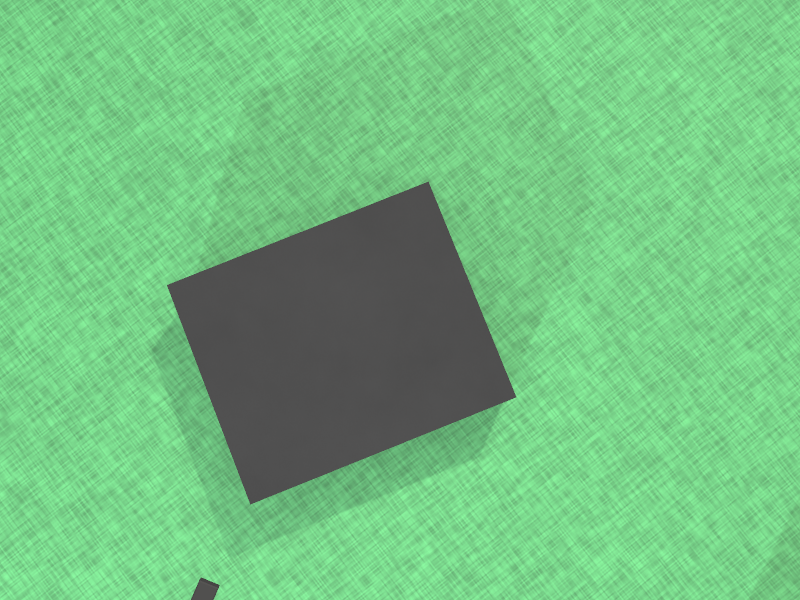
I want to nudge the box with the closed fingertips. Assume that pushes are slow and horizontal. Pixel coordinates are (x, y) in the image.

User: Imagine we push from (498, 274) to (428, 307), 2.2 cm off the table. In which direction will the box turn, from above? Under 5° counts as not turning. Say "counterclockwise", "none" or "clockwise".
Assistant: none
